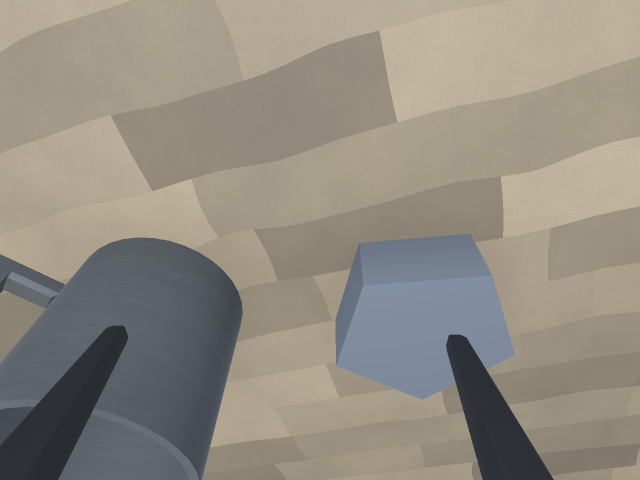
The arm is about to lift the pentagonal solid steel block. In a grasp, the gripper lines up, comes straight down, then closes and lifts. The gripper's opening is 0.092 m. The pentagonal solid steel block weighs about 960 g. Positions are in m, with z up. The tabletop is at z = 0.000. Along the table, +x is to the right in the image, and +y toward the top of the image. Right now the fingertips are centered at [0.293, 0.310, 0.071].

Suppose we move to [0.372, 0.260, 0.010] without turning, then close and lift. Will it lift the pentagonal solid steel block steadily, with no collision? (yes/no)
no

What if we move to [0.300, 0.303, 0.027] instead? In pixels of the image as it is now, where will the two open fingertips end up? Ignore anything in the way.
[196, 261] and [434, 267]

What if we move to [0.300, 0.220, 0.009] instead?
[231, 364] and [402, 369]
